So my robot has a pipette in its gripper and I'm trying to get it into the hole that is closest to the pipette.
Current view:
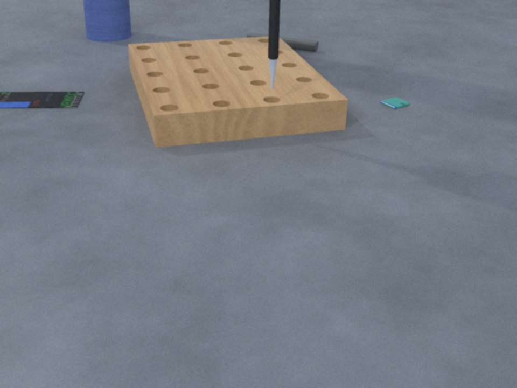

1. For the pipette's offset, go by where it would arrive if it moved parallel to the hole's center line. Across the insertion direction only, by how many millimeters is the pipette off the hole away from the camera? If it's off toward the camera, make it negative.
-5.5 mm
